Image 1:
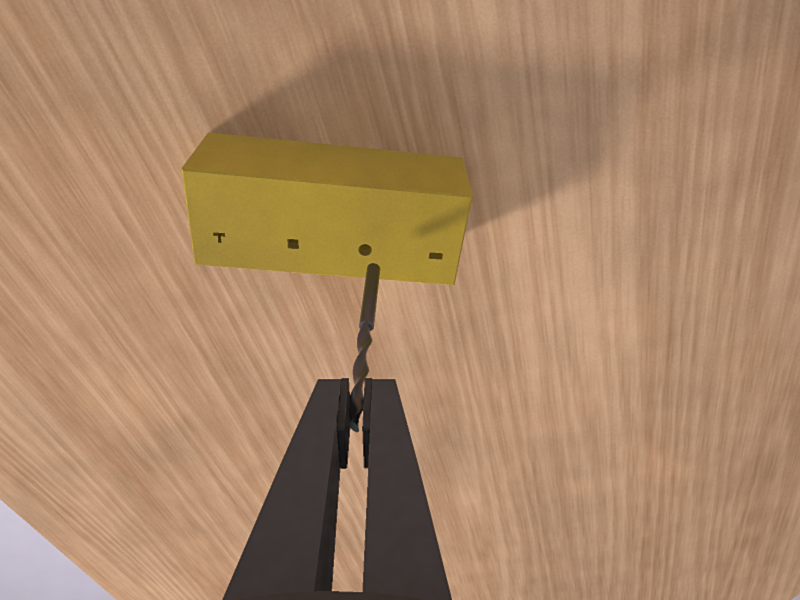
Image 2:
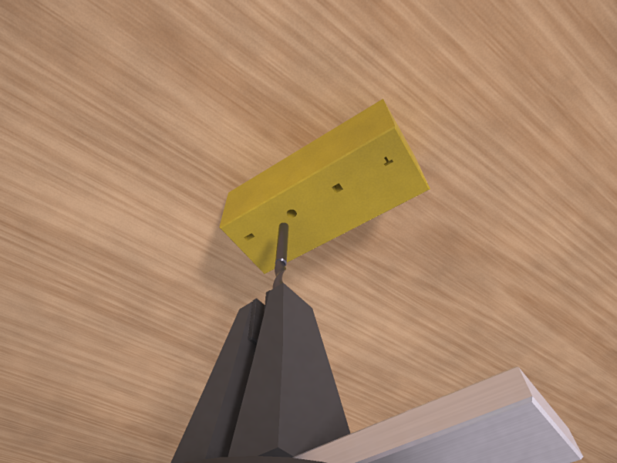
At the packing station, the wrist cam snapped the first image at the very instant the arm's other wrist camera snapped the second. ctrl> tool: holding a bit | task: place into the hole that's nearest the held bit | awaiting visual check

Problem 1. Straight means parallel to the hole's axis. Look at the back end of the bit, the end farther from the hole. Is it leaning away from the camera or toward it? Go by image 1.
Away
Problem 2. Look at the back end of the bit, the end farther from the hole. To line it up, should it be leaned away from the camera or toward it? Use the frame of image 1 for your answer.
Toward it
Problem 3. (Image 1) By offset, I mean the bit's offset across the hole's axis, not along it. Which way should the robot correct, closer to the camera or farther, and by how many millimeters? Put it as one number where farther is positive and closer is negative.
-1.2 mm
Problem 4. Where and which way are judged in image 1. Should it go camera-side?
Yes.
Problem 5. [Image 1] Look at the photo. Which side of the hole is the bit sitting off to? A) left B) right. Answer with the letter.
B
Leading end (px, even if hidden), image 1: (373, 267)
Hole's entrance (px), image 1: (365, 250)
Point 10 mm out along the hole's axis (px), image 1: (364, 266)
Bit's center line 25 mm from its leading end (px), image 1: (367, 320)
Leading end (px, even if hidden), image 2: (283, 226)
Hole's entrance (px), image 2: (291, 213)
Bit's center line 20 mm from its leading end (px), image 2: (281, 252)
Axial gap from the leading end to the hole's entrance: 8.7 mm
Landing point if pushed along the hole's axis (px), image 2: (284, 215)
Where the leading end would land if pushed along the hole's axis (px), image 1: (374, 253)
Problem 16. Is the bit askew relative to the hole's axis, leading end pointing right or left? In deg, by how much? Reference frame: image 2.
0.7° right
